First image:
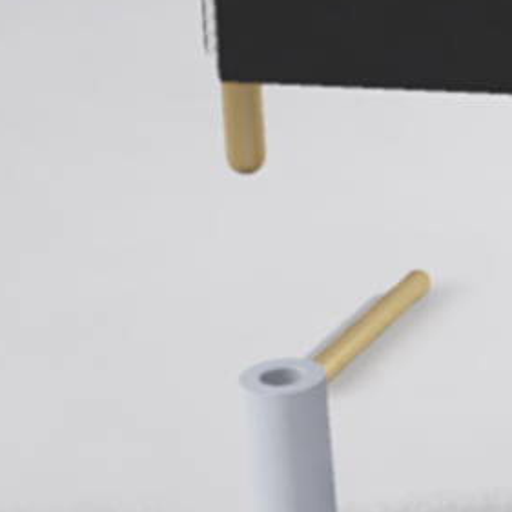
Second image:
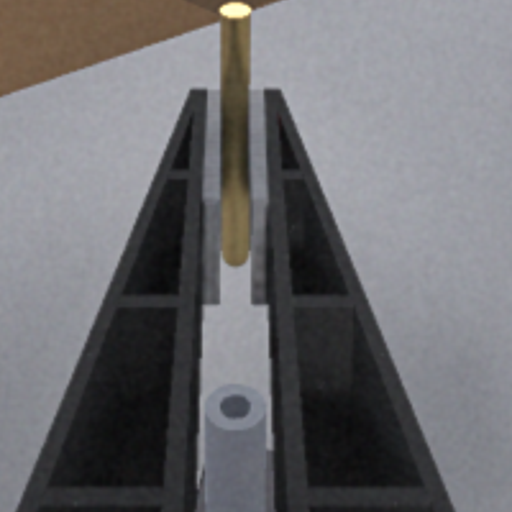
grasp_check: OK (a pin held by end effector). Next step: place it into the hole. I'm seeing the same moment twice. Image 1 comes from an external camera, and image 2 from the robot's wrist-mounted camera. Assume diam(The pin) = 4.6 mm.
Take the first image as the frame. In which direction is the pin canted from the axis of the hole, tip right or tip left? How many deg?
left, 1 degree
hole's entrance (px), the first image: (282, 376)
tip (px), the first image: (247, 173)
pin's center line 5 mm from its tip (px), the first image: (244, 132)
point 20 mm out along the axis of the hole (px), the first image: (268, 217)
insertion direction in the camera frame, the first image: [0.04, 0.95, 0.32]
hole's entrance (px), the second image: (235, 406)
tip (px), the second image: (235, 264)
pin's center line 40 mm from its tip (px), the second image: (235, 39)
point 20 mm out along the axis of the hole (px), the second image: (235, 301)
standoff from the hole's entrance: 25.5 mm
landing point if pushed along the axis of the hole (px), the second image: (235, 397)
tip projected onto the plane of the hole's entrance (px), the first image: (266, 378)
